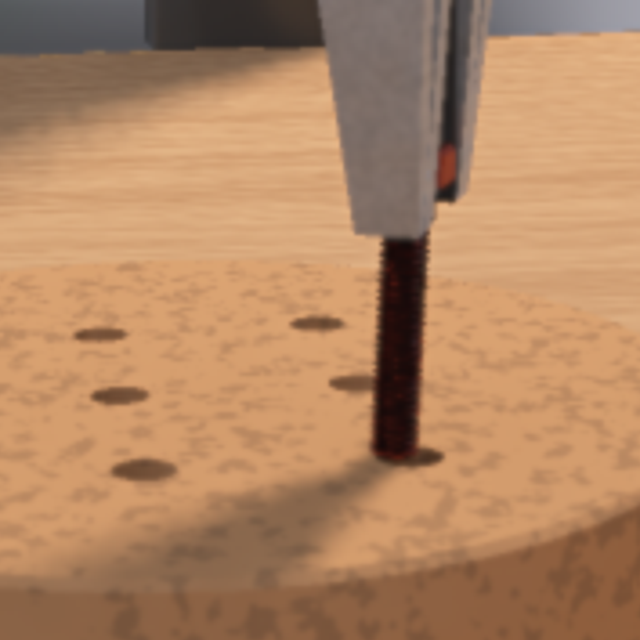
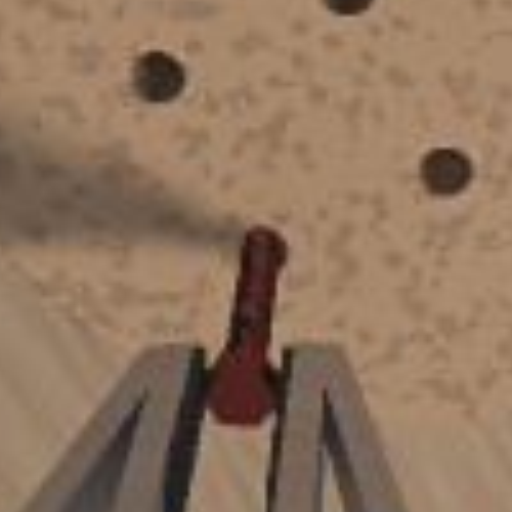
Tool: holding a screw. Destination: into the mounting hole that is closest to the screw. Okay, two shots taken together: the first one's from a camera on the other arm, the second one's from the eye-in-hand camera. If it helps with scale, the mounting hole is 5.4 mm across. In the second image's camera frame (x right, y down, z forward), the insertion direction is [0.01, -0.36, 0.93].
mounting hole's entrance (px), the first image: (409, 456)
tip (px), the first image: (393, 451)
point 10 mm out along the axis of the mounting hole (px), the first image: (410, 335)
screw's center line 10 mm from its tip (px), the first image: (400, 331)
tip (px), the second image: (262, 242)
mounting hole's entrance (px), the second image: (262, 252)
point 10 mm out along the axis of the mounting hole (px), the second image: (254, 306)
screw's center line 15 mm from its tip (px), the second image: (249, 331)
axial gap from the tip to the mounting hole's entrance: 0 mm
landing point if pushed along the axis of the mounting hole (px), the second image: (262, 241)
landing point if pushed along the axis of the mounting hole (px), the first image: (393, 454)

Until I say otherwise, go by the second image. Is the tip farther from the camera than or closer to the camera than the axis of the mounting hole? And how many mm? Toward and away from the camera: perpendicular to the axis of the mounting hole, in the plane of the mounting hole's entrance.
1 mm closer

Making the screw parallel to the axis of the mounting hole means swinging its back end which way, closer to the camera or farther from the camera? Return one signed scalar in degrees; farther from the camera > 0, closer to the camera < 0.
-3

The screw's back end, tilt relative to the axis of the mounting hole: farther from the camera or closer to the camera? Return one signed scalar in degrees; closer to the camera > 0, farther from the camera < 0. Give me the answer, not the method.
-3
